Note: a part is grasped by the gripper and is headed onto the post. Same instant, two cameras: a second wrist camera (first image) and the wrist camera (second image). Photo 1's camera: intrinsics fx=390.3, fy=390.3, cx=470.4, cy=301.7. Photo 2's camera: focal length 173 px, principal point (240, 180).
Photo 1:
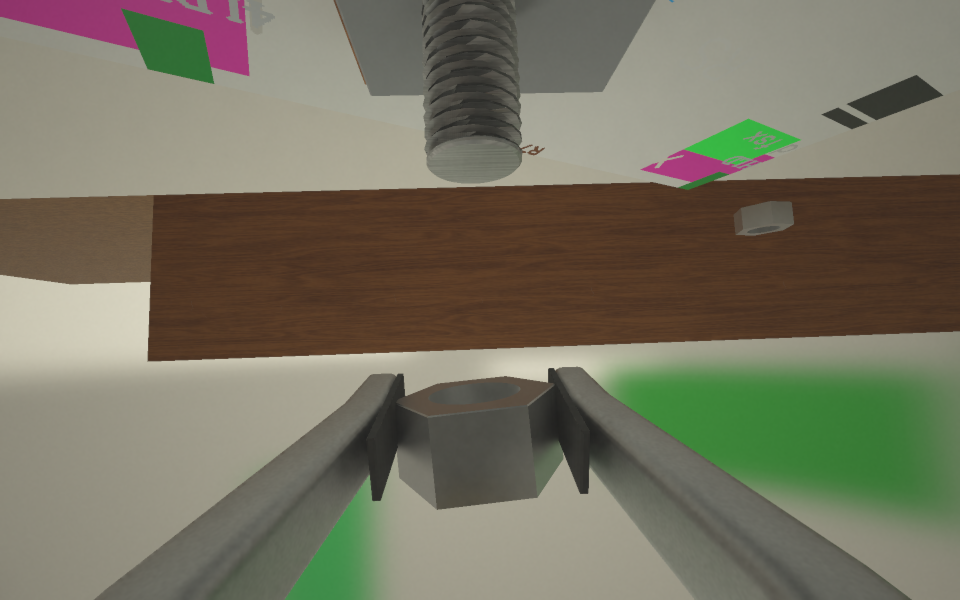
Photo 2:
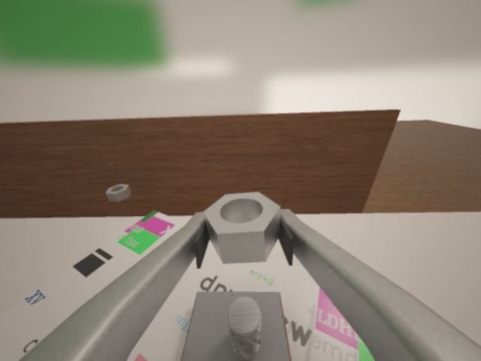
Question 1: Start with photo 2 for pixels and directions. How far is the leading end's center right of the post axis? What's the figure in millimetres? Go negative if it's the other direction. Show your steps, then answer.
Leading end at (244, 237), post at (244, 313)
Gap along the axis ≈ 55.9 mm
Pushed straight on, it lands at (246, 289)
Its miss has a component of 3.0 px right
Scale that way ≈ 1.37 px/mm
Offset = 3.0 / 1.37 = 2.2 mm
Answer: 2.2
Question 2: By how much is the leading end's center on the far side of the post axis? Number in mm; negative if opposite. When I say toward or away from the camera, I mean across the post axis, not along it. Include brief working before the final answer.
Photo 2: leading end at (244, 237), post at (244, 313)
Photo 1: leading end at (474, 392), post at (474, 166)
Let g be the gap along the axis, d the offset away from photo 2's camera, and s the offset to the right in photo 2
s ≈ 2.2 mm
In photo 2 it looks 37.3 mm out along the axis: 0.41 g + 0.91 d - 0.02 s = 37.3
In photo 1 it looks 57.5 mm out along the axis: 0.91 g + 0.41 d = 57.5
Solving: g = 56.1 mm, d = 15.8 mm
Answer: 15.8
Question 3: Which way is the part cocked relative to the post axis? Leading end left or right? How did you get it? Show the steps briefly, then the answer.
Leading end at (244, 237)
20 mm back along its center line: (241, 210)
If it were straight, that would be at (243, 211)
The difference has a component of 2.3 px left
At about 1.76 px/mm, that's 2.3 / 1.76 = 1.3 mm
Its tail end leans asin(1.3 / 20) = 4° that way, so its leading end points right
Answer: right
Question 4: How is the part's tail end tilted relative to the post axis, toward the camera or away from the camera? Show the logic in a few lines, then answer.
If it were straight, the part would be seen about 44° from end-on
It's seen about 48° from end-on
Its tail end leans 48 - 44 = 4° away from the camera, so its leading end points toward the camera
Answer: away
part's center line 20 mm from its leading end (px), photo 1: (481, 466)
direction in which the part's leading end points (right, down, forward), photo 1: [-0.10, -0.99, 0.02]
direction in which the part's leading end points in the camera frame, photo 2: [0.10, 0.91, 0.41]
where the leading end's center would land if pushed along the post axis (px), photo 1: (466, 190)
